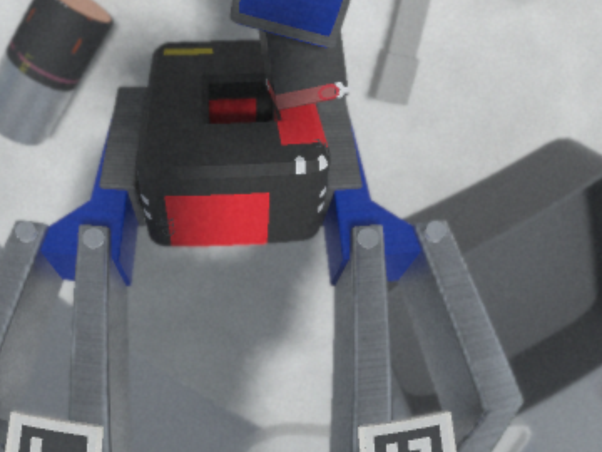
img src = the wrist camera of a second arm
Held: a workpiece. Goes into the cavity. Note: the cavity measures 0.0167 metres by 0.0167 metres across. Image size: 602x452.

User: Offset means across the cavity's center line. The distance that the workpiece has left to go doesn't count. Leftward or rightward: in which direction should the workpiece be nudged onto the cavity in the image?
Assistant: Leftward
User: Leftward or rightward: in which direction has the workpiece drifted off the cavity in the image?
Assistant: Rightward
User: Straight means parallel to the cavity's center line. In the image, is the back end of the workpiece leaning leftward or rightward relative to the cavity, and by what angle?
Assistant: Leftward, 11°
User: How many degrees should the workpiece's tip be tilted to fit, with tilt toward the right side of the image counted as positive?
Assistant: -11°
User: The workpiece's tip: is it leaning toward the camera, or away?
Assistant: toward
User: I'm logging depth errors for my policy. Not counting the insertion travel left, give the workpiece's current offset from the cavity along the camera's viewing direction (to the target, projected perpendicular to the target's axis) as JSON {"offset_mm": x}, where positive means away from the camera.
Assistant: {"offset_mm": -3.6}
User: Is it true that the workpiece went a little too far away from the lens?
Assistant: No
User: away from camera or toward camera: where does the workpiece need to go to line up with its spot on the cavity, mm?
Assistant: away from camera, 3.6 mm
